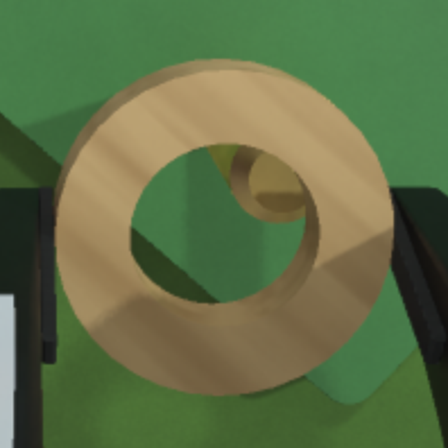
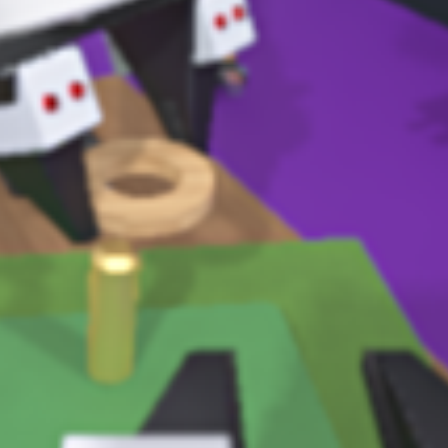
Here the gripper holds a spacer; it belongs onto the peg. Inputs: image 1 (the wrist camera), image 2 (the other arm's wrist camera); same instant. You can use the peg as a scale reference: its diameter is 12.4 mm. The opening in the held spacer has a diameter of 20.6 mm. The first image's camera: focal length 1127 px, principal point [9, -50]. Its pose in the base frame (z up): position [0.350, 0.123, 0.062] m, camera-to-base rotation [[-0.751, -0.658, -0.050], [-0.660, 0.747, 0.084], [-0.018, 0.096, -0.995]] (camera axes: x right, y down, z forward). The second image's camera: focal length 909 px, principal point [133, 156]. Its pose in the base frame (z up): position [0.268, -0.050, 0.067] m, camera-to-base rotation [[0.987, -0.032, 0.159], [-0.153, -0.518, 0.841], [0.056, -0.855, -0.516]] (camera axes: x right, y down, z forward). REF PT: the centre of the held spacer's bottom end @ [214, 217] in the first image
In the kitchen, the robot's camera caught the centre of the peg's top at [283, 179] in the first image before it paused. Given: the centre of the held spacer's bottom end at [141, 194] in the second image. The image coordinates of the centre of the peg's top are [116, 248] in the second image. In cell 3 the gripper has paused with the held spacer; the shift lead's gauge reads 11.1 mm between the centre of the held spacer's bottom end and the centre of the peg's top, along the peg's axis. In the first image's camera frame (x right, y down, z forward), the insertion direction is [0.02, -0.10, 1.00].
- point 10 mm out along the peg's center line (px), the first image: [303, 206]
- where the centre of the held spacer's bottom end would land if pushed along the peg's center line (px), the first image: [199, 186]
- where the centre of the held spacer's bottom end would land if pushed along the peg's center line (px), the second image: [138, 230]
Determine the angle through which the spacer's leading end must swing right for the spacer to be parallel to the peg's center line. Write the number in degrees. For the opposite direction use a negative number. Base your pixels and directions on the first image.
2
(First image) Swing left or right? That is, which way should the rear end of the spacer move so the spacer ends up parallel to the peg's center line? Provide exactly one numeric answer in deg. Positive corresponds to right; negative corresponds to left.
-2
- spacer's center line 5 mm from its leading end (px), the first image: [223, 233]
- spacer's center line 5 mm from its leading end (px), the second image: [141, 177]
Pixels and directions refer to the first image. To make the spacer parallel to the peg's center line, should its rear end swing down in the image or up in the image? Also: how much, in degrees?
up, 2°
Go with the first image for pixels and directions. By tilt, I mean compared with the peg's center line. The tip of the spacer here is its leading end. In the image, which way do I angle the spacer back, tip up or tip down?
Tip down
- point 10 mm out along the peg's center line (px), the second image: [118, 215]
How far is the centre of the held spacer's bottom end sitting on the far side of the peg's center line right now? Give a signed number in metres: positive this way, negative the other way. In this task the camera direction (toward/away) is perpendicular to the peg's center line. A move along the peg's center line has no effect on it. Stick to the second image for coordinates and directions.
0.0086
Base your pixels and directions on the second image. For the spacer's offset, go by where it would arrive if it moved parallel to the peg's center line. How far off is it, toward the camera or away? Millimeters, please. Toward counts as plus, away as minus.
-8.6 mm
